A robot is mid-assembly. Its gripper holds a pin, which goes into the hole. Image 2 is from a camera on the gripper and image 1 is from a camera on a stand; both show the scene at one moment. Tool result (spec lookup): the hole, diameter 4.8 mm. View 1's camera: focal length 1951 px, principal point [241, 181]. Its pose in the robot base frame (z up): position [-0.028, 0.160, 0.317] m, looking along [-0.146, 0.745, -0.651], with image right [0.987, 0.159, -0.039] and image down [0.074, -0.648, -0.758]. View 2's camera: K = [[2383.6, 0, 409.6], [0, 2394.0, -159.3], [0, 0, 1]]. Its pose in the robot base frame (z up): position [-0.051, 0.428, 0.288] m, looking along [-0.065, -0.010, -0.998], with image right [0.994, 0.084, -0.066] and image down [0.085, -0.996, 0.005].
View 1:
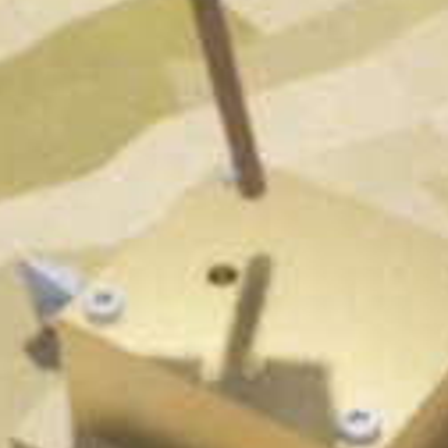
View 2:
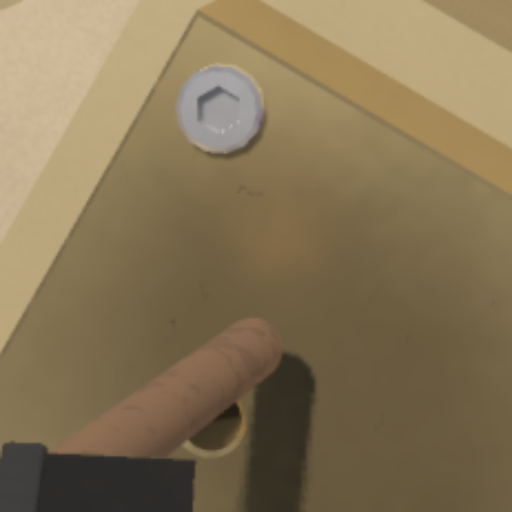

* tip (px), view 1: [254, 192]
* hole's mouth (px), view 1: [222, 274]
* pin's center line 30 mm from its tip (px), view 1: [215, 41]
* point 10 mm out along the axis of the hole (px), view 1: [219, 228]
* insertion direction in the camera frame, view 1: [0.04, 0.76, 0.65]
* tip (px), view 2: [254, 347]
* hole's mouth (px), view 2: [209, 421]
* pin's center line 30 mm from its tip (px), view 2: [113, 451]
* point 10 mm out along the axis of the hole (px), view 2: [189, 454]
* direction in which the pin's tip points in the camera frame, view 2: [0.22, 0.00, 0.98]
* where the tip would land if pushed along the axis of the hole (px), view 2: [271, 318]
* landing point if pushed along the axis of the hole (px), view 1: [256, 241]

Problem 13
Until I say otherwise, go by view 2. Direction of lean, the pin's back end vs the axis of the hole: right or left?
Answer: left

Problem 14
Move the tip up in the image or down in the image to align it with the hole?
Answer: down

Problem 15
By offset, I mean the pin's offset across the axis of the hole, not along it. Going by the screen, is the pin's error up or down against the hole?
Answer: The error is up on the screen.

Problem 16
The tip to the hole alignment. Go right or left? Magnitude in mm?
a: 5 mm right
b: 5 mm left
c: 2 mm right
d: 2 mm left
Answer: b

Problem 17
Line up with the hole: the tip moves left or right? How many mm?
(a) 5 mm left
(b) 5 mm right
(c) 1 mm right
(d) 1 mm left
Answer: a
